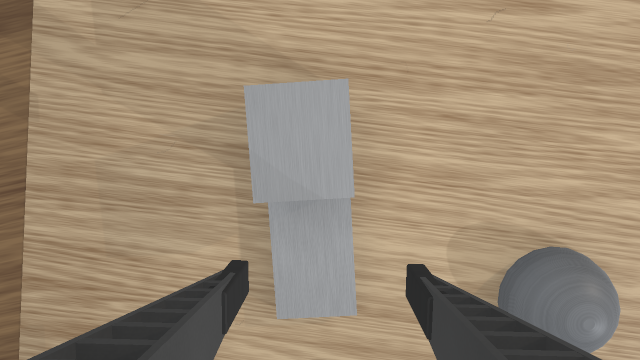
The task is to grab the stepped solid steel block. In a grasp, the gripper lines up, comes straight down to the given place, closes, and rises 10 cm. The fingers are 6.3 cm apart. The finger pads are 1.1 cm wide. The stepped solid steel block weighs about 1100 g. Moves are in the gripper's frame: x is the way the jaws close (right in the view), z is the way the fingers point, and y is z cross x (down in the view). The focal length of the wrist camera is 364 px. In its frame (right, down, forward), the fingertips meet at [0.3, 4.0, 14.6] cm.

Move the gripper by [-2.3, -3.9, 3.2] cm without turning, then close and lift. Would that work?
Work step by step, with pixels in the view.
Open fingertips: [215, 173] and [345, 175]
Their height above the table: 3.2 cm
Way in: a finger hits the stepped solid steel block at [348, 164].
Answer: No.

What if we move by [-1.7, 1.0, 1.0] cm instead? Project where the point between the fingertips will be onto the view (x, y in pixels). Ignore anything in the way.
[287, 290]

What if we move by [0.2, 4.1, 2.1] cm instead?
[330, 346]
